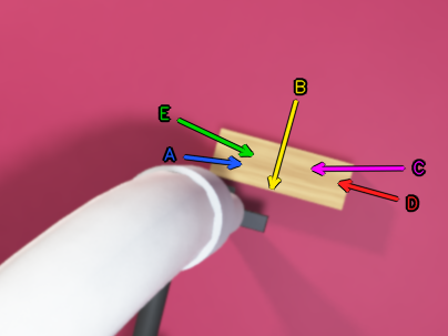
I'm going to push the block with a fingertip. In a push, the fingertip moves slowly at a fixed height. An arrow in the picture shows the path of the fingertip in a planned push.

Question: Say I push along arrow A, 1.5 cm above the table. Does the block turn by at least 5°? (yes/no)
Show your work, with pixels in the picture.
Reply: The push goes from [185, 157] to [238, 163].
In the picture, it goes mostly right.
The center of mass is at [282, 169].
The push's line passes through the center of mass.
Pushing right, through the center of mass, slides it with almost no turn.
Answer: no
